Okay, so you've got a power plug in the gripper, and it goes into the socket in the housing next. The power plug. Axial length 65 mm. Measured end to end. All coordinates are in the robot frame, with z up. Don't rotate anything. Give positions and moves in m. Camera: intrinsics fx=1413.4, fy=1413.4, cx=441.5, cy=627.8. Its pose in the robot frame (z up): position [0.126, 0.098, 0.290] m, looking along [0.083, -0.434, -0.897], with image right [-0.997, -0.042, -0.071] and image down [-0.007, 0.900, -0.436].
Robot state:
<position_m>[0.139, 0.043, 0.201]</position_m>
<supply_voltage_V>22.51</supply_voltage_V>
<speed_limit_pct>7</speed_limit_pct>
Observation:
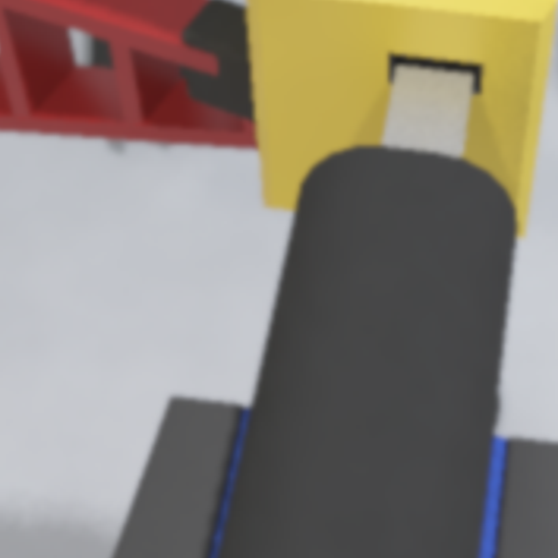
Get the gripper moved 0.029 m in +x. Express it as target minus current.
[0.029, 0.000, 0.000]
